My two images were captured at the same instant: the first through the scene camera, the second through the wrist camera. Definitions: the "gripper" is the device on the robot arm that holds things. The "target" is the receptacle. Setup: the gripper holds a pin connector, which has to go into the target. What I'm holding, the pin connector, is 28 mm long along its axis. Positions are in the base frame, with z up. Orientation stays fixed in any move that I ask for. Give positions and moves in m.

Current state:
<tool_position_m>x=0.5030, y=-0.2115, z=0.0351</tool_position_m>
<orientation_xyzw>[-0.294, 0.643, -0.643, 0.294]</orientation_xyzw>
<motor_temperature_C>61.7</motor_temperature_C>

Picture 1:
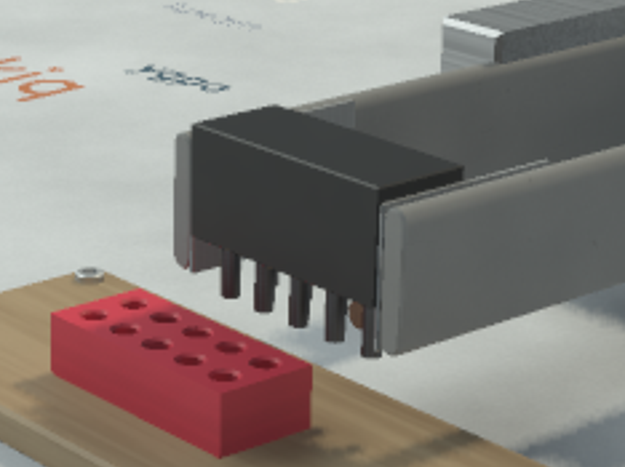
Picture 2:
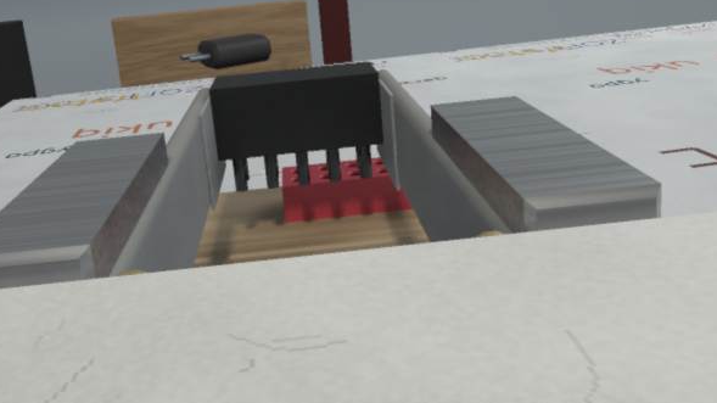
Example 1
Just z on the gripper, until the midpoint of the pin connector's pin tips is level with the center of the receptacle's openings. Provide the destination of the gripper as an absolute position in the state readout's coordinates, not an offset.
x=0.5030, y=-0.2115, z=0.0312

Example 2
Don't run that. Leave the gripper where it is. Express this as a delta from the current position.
x=0.0000, y=0.0000, z=0.0000
